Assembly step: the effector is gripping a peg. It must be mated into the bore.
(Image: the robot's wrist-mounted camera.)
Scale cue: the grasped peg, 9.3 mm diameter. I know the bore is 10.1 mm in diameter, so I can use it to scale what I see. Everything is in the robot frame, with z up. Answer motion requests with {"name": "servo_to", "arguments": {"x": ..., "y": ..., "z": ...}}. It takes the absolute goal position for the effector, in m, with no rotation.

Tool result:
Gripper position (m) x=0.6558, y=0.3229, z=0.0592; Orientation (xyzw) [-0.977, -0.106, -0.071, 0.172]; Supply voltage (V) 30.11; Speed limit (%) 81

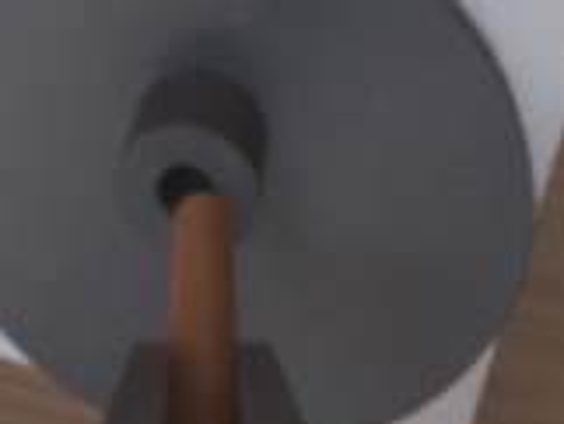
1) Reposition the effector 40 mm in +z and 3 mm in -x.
{"name": "servo_to", "arguments": {"x": 0.6528, "y": 0.3229, "z": 0.0992}}
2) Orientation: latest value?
[-0.977, -0.106, -0.071, 0.172]
